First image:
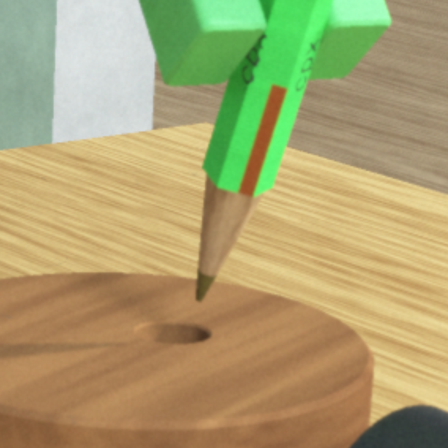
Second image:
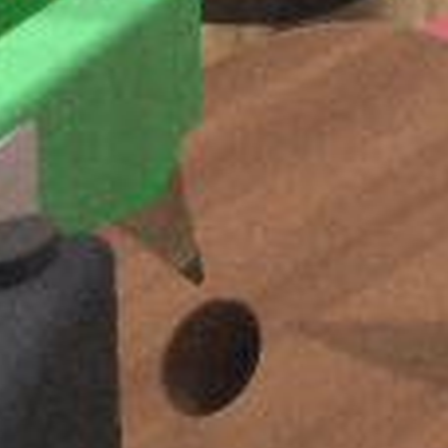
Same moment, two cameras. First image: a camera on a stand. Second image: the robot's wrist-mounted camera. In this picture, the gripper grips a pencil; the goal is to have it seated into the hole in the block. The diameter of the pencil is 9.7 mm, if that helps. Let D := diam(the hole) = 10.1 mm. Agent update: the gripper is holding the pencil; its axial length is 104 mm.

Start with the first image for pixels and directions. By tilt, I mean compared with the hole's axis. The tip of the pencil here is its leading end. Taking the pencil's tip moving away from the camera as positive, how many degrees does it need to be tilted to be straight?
-14°
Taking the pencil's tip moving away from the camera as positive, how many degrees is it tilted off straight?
14°
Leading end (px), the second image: (200, 280)
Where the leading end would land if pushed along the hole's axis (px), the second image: (222, 292)
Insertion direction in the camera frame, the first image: [-0.07, 0.95, 0.30]
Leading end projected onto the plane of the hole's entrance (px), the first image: (196, 344)
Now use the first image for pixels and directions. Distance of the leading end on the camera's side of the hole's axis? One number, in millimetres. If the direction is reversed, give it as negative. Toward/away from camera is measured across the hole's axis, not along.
4.9
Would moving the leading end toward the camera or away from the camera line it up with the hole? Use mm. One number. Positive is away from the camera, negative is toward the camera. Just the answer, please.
4.9
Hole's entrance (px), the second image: (211, 357)
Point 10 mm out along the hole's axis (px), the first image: (176, 262)
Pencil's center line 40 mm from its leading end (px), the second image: (43, 33)
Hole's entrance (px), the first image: (172, 332)
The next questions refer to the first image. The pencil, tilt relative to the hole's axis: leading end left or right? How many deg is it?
Left, 12°
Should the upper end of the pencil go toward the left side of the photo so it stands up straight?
Yes
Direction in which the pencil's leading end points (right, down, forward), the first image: [-0.29, 0.82, 0.49]
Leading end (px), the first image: (198, 300)
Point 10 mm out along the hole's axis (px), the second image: (172, 341)
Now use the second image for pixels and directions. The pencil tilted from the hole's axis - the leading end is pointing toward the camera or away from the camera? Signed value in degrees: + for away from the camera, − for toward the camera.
-10
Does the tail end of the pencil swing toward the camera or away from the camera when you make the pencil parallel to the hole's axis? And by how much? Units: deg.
Toward, 10°
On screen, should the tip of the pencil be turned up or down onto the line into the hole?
up
